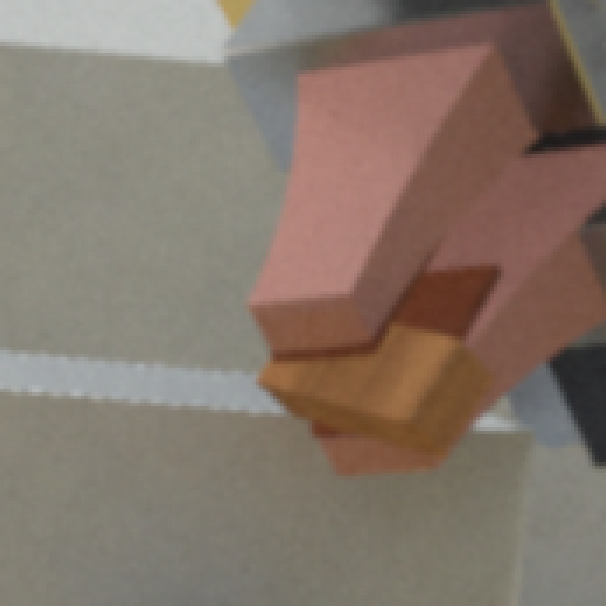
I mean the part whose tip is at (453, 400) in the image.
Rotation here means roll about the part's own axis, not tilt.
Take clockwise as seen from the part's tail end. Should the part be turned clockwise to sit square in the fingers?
No
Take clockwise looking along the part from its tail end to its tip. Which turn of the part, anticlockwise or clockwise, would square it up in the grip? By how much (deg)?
17° anticlockwise
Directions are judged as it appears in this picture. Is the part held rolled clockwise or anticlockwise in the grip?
Anticlockwise
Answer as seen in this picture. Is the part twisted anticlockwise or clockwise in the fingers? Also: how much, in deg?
17° anticlockwise
